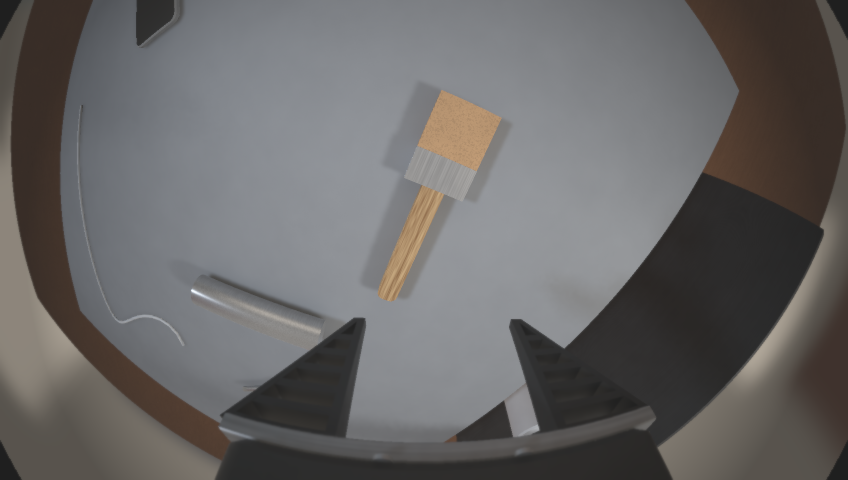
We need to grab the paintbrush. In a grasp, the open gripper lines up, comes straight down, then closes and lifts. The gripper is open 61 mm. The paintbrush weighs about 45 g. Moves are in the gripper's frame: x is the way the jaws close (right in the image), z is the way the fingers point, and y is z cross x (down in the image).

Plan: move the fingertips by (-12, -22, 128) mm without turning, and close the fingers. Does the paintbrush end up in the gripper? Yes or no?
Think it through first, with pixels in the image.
Open fingertips: (377, 189) and (455, 192)
Their height above the table: 6 mm
Way in: a finger hits the paintbrush at (456, 191).
Answer: No

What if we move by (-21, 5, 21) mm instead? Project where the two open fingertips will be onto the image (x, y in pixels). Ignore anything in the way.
(331, 299) and (455, 304)

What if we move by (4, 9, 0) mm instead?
(375, 338) and (513, 338)

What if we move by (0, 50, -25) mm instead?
(369, 432) and (498, 430)

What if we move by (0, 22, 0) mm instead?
(369, 357) and (500, 358)

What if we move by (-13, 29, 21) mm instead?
(352, 336) and (466, 339)

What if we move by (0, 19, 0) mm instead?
(369, 352) and (501, 352)

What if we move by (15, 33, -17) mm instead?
(400, 401) and (532, 396)

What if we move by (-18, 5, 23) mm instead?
(337, 297) and (460, 301)
